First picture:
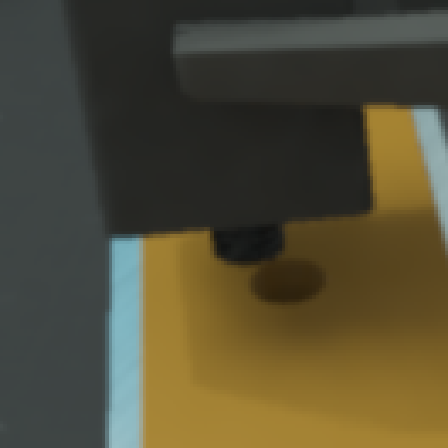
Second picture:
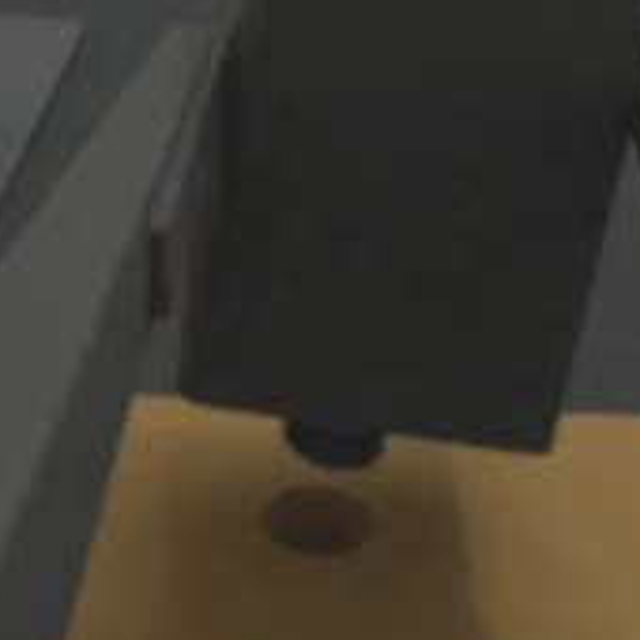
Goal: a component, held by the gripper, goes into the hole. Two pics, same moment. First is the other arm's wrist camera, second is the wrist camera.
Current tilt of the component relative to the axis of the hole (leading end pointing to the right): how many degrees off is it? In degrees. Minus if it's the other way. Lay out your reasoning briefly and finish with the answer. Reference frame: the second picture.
Leading end at (332, 441)
30 mm back along its center line: (402, 146)
If it were straight, that would be at (363, 141)
The difference has a component of 39.8 px to the right
At about 11.13 px/mm, that's 39.8 / 11.13 = 3.6 mm
Its top leans asin(3.6 / 30) = 7° that way, so its leading end points to the left
So: -7

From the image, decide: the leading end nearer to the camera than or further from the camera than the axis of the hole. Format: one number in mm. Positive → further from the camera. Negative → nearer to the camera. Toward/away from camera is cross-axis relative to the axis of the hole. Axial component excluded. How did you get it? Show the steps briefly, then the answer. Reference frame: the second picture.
The second picture: leading end at (332, 441), hole at (318, 520)
The first picture: leading end at (249, 249), hole at (288, 281)
Let g be the gap along the axis, d the offset away from the second picture's camera, and s the offset to the right in the second picture
s ≈ 0.5 mm
In the second picture it looks 6.9 mm out along the axis: 0.82 g + 0.57 d = 6.9
In the first picture it looks -4.4 mm across the axis (right is positive): -0.99 d + 0.11 s = -4.4
Solving: g = 5.3 mm, d = 4.5 mm
So: 4.5

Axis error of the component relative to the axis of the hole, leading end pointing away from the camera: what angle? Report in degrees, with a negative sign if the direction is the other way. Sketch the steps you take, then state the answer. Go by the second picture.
If it were straight, the component would be seen about 57° from end-on
It's seen about 58° from end-on
Its top leans 58 - 57 = 1° further from the camera, so its leading end points nearer to the camera
So: -1

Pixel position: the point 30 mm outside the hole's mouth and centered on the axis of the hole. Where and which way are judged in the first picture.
(260, 85)

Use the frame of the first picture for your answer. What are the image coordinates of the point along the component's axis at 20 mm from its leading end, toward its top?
(229, 110)

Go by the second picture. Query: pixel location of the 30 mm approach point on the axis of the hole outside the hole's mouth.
(349, 216)

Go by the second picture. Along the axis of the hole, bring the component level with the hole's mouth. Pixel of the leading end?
(327, 491)

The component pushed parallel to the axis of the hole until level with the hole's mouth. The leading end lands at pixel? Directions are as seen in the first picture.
(254, 280)
